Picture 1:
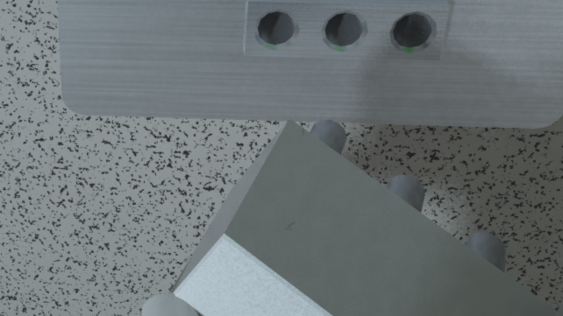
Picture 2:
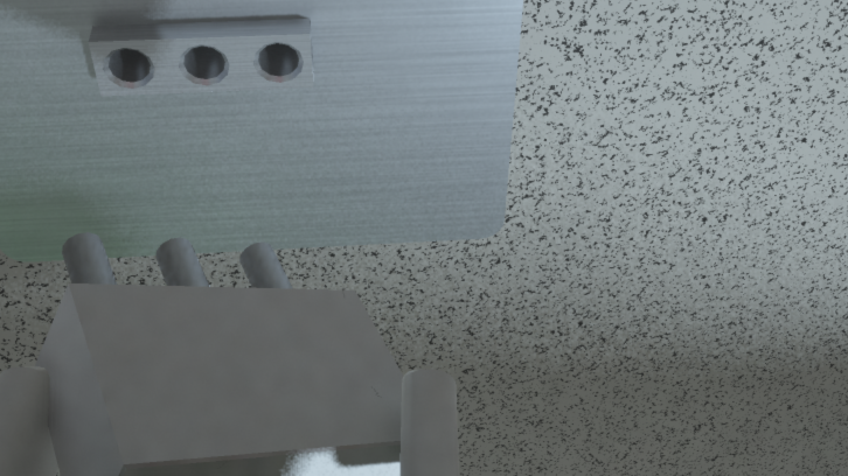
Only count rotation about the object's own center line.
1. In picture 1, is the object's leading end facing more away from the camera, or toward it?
away

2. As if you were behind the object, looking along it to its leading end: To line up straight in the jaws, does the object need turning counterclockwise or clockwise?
counterclockwise

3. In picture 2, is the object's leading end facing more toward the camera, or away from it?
away
